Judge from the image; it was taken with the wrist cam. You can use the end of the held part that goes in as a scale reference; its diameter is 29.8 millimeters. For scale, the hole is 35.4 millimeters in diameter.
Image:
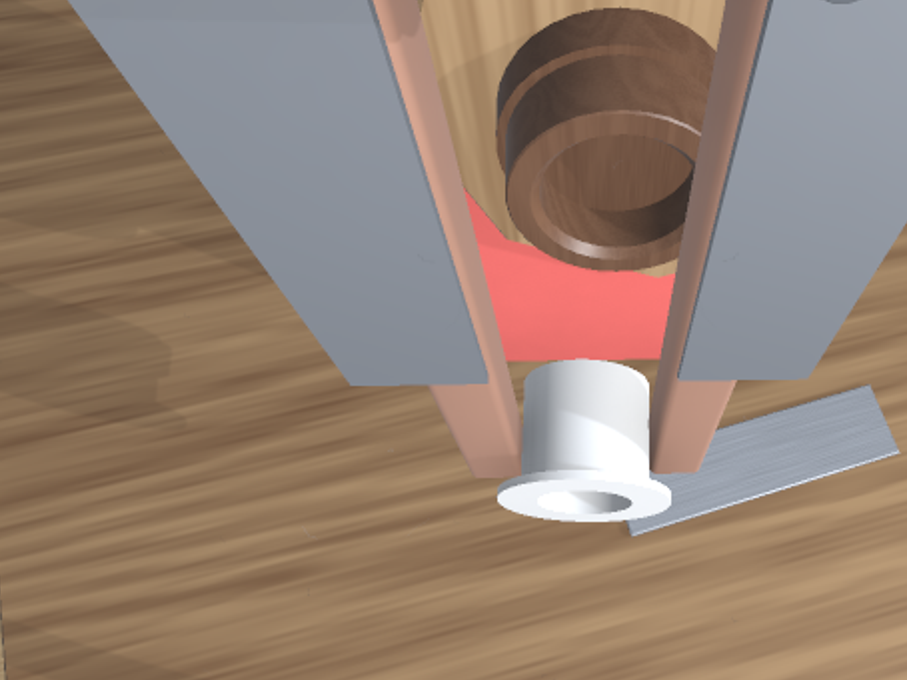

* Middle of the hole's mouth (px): x=619, y=204
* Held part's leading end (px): x=587, y=386
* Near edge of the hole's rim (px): x=620, y=142
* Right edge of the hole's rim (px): x=699, y=202
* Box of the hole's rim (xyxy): [539, 142, 699, 254]
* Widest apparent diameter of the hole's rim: 160 px
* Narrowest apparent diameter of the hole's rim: 111 px
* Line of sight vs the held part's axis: 66.8°
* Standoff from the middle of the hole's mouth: 32.5 mm
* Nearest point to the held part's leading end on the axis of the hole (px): x=625, y=337
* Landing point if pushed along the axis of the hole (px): x=583, y=267
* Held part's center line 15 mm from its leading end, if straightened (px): x=588, y=445
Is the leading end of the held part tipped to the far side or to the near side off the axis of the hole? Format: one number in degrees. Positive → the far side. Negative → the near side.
-2.7
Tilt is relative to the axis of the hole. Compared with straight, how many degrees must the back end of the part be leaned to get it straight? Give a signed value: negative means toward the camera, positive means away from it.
-2.7°
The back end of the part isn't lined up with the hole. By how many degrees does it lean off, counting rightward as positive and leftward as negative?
-2.8°
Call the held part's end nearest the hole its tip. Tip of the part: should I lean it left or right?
Left.
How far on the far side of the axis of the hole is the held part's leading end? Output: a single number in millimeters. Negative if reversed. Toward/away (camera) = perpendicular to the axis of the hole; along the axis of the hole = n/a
22.7
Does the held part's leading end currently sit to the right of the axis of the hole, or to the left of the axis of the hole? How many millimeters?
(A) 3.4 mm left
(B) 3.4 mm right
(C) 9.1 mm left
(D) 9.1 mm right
C
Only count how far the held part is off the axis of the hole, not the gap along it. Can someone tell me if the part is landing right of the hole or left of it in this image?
It's landing left of it.
